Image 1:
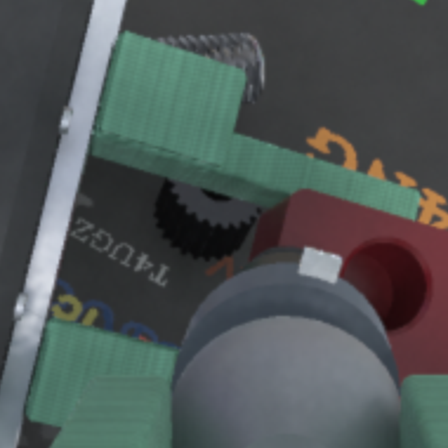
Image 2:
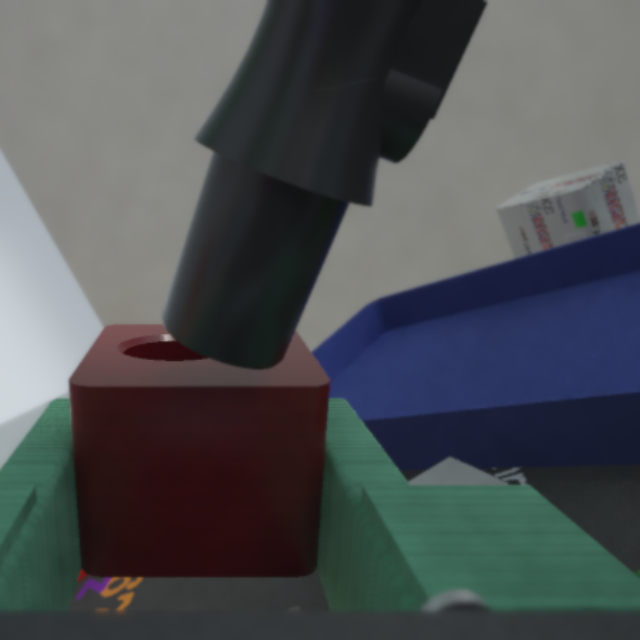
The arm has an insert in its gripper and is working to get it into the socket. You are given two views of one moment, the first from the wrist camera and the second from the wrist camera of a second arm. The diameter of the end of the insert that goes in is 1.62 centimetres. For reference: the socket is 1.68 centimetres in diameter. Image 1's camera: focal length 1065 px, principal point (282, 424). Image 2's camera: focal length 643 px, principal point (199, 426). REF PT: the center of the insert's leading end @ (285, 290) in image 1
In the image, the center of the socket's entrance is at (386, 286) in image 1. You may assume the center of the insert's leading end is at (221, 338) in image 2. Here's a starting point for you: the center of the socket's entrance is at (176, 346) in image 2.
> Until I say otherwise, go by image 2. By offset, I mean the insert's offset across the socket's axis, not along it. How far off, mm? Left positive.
-6.3 mm
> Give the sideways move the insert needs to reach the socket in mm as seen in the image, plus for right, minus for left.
-6.3 mm
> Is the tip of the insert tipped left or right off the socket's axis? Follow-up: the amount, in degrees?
18.4 degrees left
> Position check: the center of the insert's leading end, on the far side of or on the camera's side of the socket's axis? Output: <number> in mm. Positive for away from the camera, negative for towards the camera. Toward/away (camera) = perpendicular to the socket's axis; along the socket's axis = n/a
-19.8
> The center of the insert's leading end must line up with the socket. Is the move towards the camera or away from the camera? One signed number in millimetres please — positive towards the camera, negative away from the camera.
-19.8
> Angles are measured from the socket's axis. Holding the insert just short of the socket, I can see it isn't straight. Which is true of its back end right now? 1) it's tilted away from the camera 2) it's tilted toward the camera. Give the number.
2
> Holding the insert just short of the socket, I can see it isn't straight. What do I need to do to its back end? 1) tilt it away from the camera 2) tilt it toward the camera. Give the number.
1
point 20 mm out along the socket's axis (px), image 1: (423, 278)
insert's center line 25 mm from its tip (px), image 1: (285, 323)
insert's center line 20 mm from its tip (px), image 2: (281, 178)
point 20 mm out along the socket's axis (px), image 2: (174, 212)
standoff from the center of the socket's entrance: 5.5 mm
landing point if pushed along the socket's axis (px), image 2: (221, 381)
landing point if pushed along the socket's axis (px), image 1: (278, 292)
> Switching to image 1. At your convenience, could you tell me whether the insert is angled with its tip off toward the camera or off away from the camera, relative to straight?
Away
